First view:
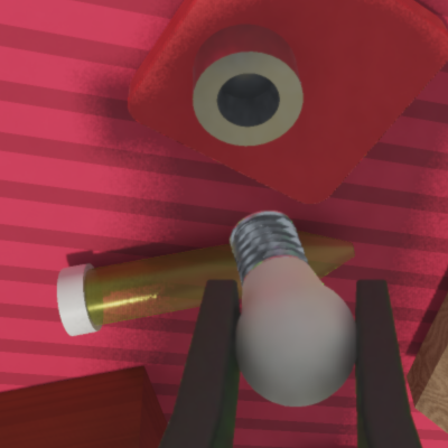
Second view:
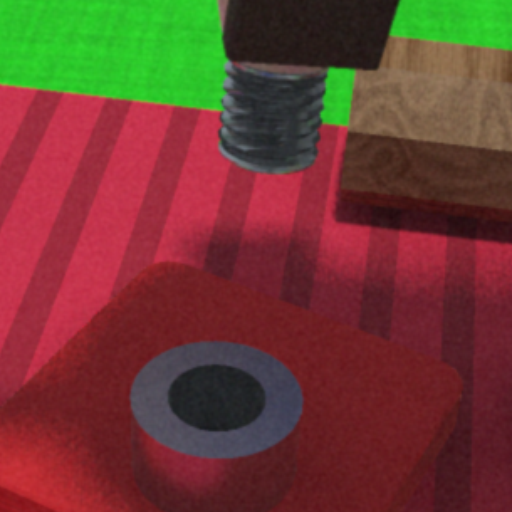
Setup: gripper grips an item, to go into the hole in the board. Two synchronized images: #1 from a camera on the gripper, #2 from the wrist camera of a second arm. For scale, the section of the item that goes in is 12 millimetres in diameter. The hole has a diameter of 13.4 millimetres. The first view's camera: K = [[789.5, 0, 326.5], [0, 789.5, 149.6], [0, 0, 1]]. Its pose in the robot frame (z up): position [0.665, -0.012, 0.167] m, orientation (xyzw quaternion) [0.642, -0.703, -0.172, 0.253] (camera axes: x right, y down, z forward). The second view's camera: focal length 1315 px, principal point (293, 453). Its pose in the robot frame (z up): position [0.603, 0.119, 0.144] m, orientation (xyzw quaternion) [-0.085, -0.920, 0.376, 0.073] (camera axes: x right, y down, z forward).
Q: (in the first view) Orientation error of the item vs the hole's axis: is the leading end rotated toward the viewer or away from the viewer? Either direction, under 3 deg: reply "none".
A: Toward
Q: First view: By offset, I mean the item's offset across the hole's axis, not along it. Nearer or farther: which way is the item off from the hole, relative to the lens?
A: Farther
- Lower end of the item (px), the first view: (262, 233)
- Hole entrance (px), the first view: (248, 100)
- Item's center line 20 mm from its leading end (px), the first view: (289, 319)
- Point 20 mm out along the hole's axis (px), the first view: (254, 154)
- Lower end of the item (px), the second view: (266, 154)
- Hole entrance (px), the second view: (216, 397)
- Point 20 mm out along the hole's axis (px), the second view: (221, 280)
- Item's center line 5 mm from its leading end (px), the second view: (271, 113)
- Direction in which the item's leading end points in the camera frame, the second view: [-0.12, 0.80, 0.58]
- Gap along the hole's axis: 37.9 mm
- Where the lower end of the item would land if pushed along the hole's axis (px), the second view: (251, 394)
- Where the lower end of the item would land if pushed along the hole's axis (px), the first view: (250, 119)
